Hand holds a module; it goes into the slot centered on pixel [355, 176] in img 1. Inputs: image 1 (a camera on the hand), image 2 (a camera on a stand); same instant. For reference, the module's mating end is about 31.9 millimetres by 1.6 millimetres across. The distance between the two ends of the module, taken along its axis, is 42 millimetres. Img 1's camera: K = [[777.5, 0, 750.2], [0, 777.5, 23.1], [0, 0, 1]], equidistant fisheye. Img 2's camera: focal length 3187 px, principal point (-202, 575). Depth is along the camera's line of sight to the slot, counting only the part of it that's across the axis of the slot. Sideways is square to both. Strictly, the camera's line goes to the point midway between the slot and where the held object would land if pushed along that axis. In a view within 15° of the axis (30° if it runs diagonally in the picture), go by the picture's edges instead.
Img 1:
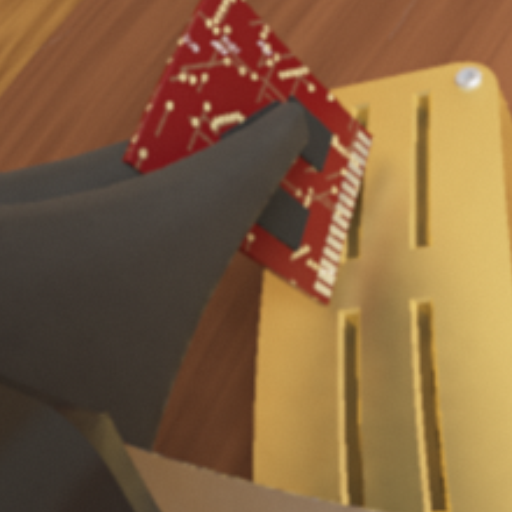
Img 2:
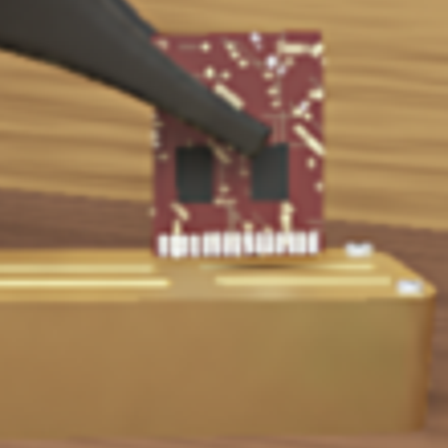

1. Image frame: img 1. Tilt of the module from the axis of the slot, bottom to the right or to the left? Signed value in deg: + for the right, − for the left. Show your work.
Bottom at (348, 217)
30 mm back along its center line: (225, 111)
If it were straight, that would be at (263, 98)
The difference has a component of 39.7 px to the left
At about 6.83 px/mm, that's 39.7 / 6.83 = 5.8 mm
Its top leans asin(5.8 / 30) = 11° that way, so its bottom points to the right
Final answer: 11
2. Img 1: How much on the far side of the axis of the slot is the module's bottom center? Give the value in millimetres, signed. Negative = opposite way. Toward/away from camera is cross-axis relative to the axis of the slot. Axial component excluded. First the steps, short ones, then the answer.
Img 1: bottom at (348, 217), slot at (355, 176)
Img 2: bottom at (237, 255), slot at (289, 267)
Let g be the gap along the axis, d the offset away from img 1's camera, and s the offset to the right in img 1
s ≈ -5.3 mm
In img 1 it looks -4.8 mm out along the axis: 0.7 g + 0.72 d + 0.02 s = -4.8
In img 2 it looks 1.6 mm out along the axis: 0.98 g + 0.15 d - 0.13 s = 1.6
Solving: g = 2.3 mm, d = -8.7 mm
Final answer: -8.7
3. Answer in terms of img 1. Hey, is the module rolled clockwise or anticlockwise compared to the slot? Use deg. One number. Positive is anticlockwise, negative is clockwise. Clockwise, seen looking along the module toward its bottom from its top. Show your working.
Across its bottom, its midline runs from (325, 306) to (370, 137)
Matched to the slot, that would run from (344, 303) to (353, 142)
So it's rolled about 14° clockwise
Final answer: -14
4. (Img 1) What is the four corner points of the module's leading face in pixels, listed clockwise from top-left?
(367, 137), (374, 136), (329, 306), (322, 306)
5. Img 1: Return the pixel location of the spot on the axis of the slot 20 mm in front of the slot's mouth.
(306, 102)
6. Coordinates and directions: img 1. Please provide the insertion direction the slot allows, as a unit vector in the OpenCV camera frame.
[0.03, 0.71, 0.70]
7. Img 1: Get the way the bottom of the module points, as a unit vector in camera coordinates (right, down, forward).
[0.25, 0.64, 0.72]
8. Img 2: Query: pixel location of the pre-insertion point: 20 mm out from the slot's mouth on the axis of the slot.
(295, 162)
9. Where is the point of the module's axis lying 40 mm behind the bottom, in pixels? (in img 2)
(236, 42)
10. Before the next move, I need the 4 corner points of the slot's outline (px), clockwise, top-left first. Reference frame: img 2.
(203, 266), (371, 265), (374, 267), (206, 269)
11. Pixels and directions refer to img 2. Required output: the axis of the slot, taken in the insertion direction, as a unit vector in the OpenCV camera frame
[-0.02, 0.95, 0.30]
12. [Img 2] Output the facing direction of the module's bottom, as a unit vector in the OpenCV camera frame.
[0.02, 1.00, 0.08]
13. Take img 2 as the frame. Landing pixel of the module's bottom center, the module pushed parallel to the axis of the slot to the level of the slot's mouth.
(237, 267)
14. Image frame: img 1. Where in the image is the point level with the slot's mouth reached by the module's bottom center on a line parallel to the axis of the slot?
(353, 225)
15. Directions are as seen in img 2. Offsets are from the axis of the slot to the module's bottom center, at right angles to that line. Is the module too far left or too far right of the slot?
left
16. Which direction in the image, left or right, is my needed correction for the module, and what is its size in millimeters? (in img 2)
Right, 9.8 mm
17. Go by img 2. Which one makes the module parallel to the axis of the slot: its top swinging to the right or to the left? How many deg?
right, 4°
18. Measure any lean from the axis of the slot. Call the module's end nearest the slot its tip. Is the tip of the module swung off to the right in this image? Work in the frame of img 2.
Yes.
